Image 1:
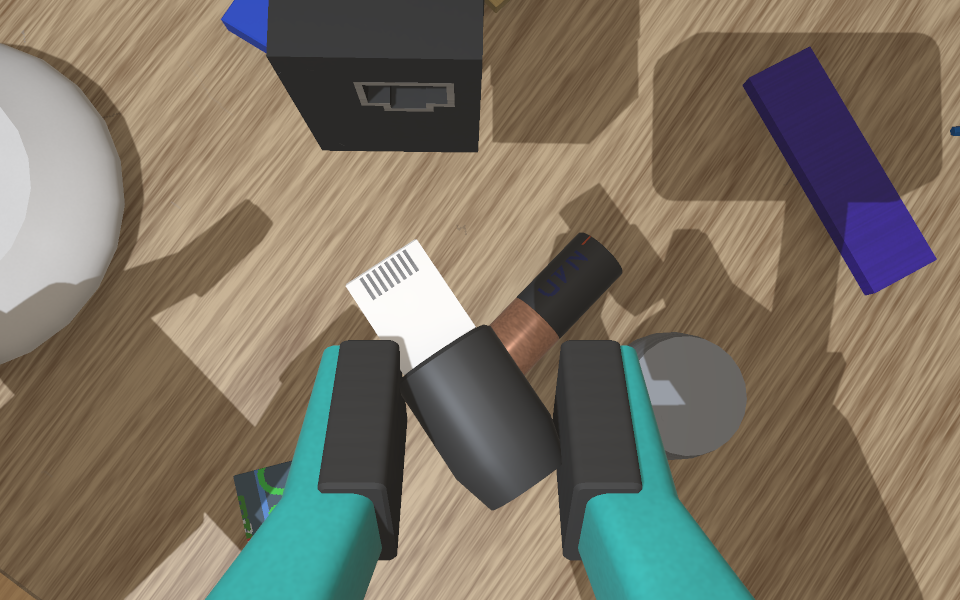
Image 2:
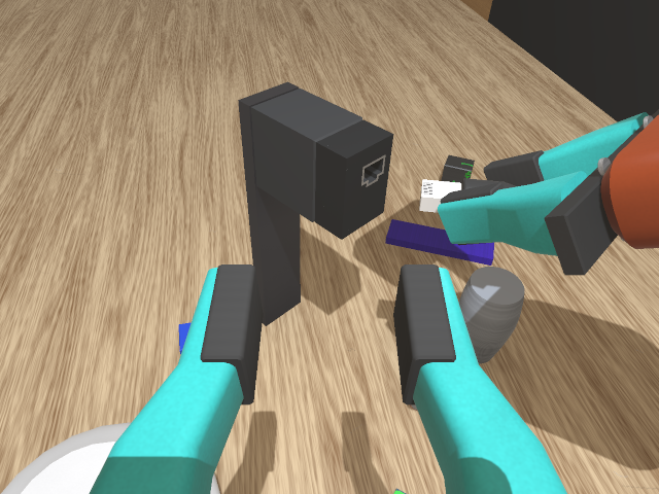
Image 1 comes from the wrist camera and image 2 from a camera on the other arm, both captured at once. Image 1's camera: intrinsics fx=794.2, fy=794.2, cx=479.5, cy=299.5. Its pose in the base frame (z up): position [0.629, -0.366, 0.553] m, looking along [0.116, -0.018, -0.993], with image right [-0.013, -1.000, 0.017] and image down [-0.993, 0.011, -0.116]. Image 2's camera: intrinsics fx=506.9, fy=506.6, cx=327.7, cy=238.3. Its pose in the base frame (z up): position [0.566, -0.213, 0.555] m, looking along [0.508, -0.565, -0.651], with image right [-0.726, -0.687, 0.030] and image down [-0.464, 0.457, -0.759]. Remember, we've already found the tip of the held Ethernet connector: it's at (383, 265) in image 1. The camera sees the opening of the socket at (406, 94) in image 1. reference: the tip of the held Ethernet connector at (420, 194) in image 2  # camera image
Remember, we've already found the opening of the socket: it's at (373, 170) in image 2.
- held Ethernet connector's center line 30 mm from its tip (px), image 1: (502, 445)
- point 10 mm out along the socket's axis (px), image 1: (404, 160)
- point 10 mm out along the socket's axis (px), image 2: (392, 180)
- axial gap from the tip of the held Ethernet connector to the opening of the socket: 25.9 mm
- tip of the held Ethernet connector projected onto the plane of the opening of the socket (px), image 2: (370, 167)
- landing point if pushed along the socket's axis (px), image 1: (387, 88)
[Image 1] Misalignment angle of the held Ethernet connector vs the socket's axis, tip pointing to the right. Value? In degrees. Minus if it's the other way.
-34
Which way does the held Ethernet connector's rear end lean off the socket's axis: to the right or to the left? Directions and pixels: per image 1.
right
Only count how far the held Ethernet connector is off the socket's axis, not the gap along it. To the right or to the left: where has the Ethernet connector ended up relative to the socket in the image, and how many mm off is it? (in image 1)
To the left, 2.7 mm
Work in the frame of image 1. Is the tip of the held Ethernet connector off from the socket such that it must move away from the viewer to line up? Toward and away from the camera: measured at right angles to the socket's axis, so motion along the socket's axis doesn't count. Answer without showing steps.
yes
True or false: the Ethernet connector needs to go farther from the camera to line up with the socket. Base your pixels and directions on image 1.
True
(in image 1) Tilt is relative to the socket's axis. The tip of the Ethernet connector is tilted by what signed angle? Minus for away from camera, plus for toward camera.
-6°
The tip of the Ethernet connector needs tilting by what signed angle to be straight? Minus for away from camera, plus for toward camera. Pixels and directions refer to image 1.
+6°
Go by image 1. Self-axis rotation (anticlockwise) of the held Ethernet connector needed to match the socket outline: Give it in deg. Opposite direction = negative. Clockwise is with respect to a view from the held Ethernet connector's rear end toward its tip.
-1
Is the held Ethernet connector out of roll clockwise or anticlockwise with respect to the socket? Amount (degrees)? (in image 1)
anticlockwise, 1°
